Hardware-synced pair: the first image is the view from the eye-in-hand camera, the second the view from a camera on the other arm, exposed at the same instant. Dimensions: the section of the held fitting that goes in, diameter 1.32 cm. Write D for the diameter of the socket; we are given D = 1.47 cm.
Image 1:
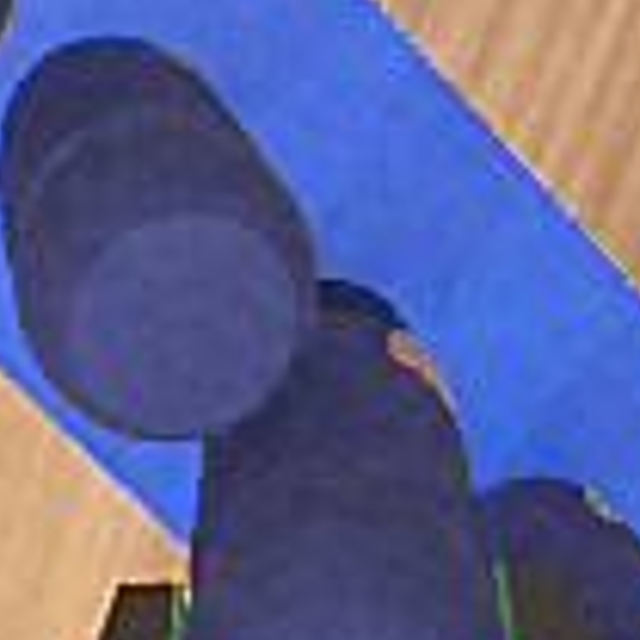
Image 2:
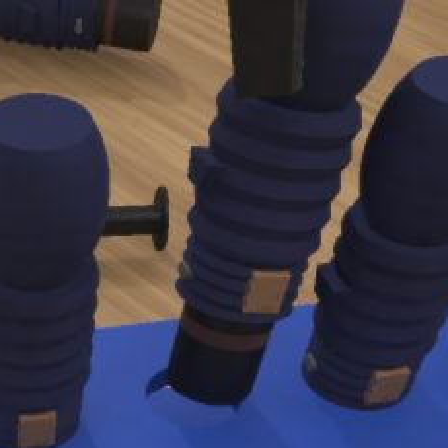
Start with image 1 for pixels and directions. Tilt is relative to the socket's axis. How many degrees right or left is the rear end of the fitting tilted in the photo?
12° left.
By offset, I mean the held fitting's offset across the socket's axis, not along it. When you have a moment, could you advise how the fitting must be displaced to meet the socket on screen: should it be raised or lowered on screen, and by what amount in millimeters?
Lowered, 1.8 mm
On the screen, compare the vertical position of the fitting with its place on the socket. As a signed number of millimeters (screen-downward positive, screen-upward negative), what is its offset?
-1.8 mm
